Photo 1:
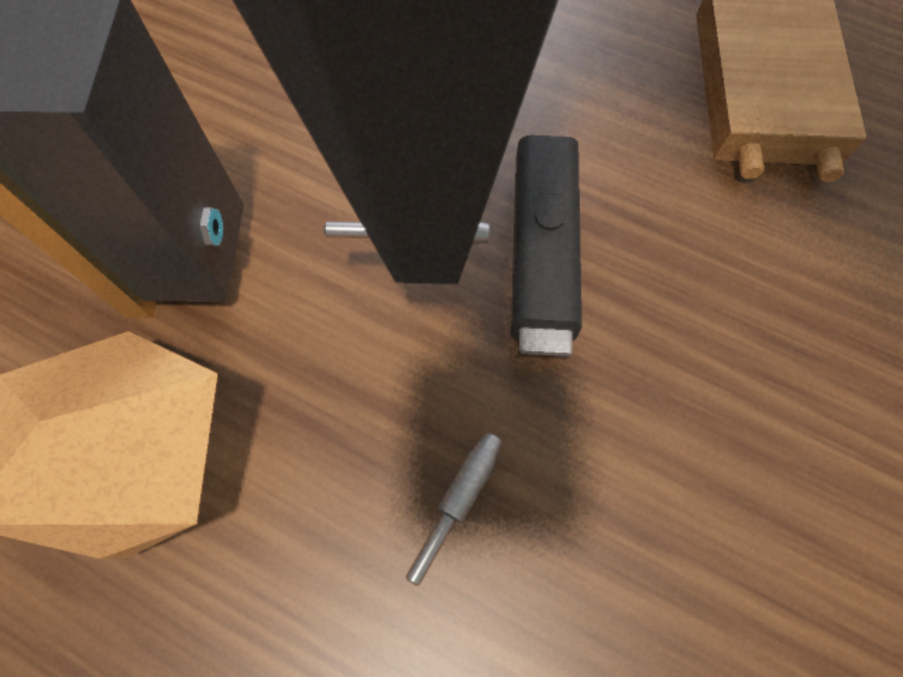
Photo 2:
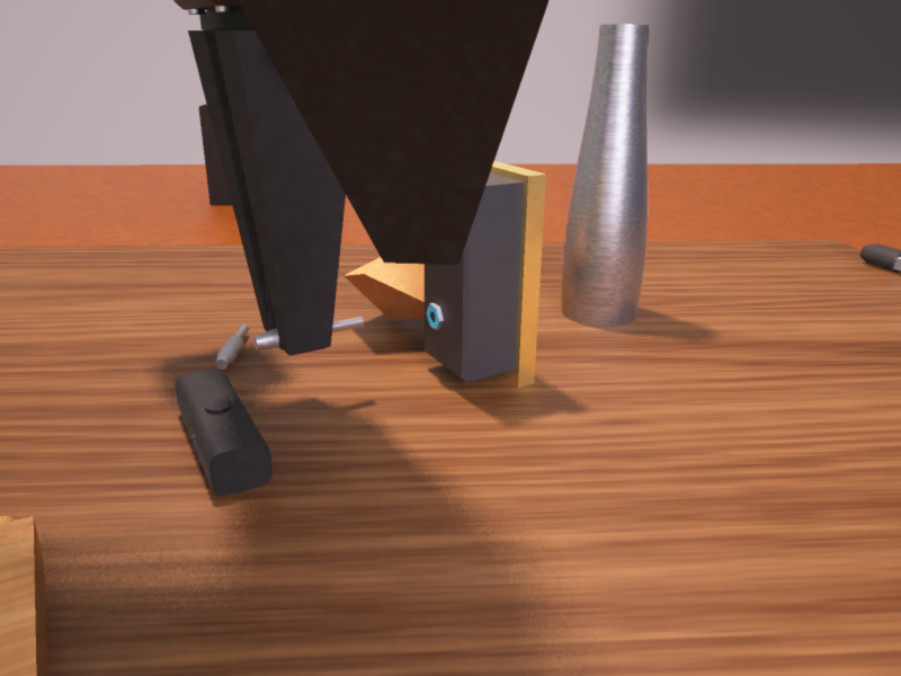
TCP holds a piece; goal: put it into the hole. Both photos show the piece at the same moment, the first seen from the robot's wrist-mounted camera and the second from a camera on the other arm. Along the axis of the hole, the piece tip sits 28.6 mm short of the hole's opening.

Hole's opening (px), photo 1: (215, 226)
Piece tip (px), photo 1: (324, 229)
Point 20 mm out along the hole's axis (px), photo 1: (293, 228)
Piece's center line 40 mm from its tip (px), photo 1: (486, 233)
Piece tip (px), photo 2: (363, 321)
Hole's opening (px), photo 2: (432, 316)
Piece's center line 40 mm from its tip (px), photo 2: (256, 342)
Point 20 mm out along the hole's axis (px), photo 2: (386, 325)
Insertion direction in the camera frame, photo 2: [0.86, -0.19, 0.47]
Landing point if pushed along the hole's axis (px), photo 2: (430, 308)
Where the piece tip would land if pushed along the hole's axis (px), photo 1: (210, 227)
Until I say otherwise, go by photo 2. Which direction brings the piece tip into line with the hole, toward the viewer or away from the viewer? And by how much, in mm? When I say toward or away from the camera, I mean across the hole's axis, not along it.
Toward, 0.6 mm
